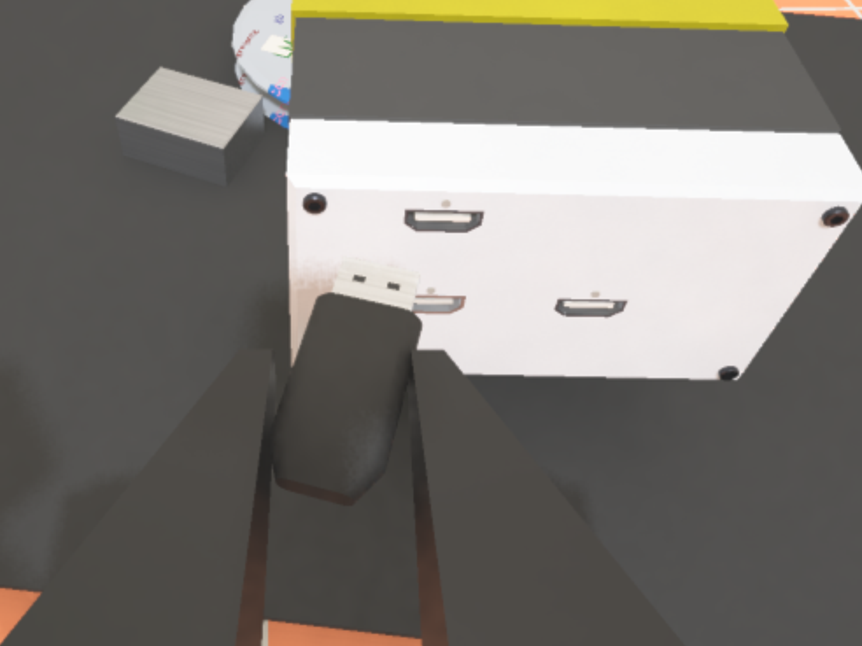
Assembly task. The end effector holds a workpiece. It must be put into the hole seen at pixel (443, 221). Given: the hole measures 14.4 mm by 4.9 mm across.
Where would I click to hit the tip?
[381, 270]
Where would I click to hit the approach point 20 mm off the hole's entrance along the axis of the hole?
[451, 298]
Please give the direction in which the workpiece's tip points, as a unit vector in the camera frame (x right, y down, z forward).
[0.27, -0.79, 0.56]
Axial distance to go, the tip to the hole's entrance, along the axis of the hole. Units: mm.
19.8 mm
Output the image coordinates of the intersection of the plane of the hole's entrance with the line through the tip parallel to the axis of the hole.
[379, 193]
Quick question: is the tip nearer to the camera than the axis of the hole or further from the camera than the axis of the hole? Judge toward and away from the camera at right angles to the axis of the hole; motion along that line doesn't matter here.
nearer
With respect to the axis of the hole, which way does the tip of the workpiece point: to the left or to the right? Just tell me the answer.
right
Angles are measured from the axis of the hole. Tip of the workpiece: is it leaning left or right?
Right.
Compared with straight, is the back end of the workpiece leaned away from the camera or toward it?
Away from the camera
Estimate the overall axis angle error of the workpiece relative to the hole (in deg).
16
